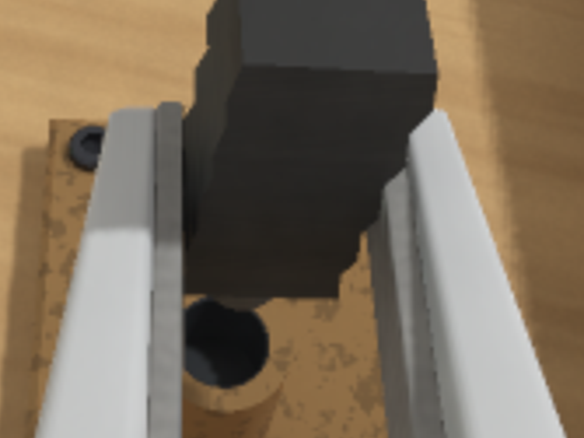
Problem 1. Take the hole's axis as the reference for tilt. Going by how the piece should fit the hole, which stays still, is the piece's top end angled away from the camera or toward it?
The top end is angled 6 degrees toward the camera.
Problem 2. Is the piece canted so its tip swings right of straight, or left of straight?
Left
